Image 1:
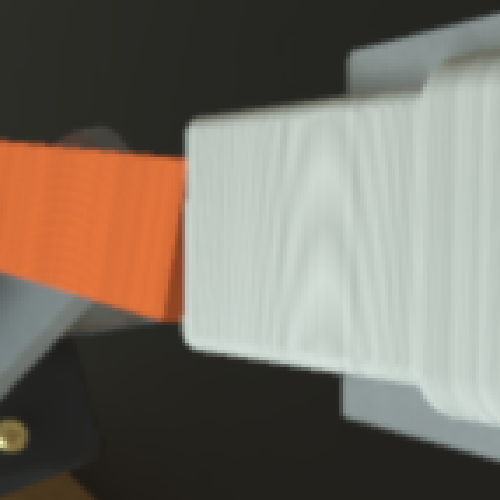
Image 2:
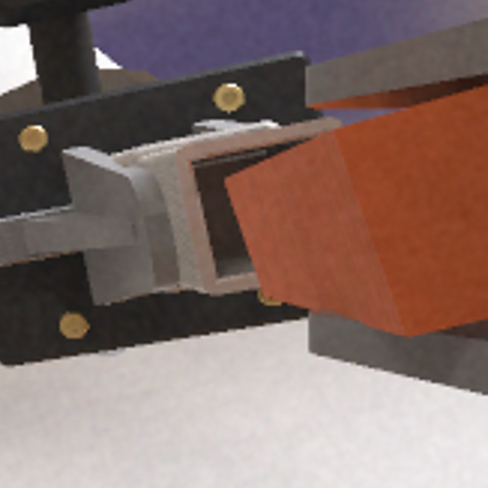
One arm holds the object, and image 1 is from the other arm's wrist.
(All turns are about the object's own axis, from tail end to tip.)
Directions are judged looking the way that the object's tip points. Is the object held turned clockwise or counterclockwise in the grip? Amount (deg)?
16.3° counterclockwise

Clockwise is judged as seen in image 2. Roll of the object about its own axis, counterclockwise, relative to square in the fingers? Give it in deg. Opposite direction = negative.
16.3

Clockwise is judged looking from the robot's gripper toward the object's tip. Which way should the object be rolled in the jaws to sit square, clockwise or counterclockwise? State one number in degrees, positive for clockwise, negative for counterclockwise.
16.3

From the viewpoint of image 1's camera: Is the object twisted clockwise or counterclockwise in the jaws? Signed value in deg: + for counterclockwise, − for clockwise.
-16.3

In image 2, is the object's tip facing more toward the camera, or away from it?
Away
